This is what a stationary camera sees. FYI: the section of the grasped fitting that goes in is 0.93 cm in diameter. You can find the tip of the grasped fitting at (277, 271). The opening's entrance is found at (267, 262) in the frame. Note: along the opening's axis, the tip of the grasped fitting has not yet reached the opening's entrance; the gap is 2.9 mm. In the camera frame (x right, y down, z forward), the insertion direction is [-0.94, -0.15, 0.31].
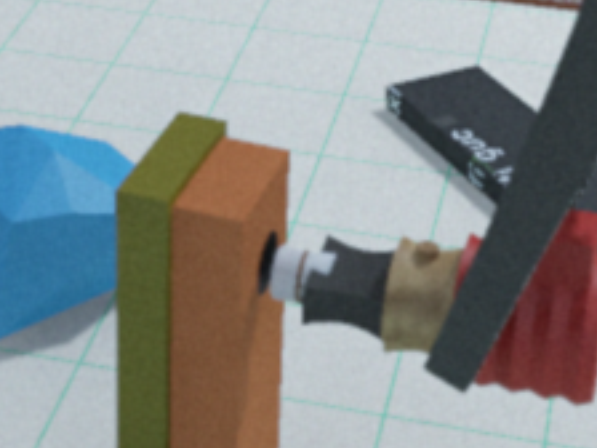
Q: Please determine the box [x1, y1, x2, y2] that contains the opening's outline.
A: [257, 233, 277, 292]
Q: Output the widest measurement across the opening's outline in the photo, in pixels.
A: 61 px
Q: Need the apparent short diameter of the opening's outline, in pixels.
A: 15 px
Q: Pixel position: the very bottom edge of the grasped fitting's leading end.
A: (273, 297)
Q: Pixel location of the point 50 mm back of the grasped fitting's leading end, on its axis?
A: (566, 326)
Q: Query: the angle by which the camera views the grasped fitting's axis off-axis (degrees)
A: 78°
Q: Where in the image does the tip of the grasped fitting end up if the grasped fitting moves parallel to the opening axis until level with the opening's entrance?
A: (261, 268)
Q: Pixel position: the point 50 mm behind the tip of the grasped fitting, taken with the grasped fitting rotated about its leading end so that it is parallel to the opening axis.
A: (564, 336)
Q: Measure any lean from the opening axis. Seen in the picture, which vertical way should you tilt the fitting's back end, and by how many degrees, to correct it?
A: Down, 2°
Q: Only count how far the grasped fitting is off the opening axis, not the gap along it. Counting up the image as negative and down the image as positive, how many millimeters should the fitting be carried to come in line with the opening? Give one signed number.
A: -1.2 mm
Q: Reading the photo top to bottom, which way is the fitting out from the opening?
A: Toward the bottom
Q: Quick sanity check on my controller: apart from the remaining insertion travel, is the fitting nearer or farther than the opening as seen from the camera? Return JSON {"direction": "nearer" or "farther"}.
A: {"direction": "nearer"}
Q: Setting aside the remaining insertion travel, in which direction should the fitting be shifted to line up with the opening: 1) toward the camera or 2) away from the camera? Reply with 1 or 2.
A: 2
